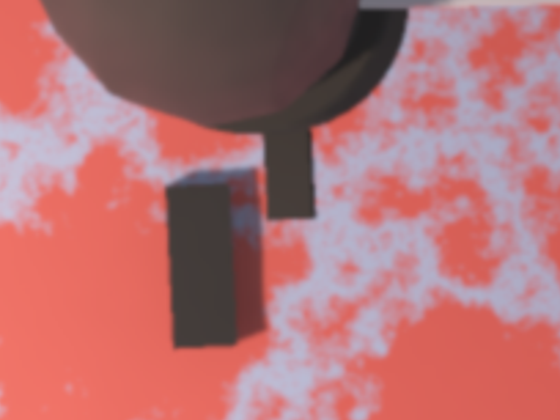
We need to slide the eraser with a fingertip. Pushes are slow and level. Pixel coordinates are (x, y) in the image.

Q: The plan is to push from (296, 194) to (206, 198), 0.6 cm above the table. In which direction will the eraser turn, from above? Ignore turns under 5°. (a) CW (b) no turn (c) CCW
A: c
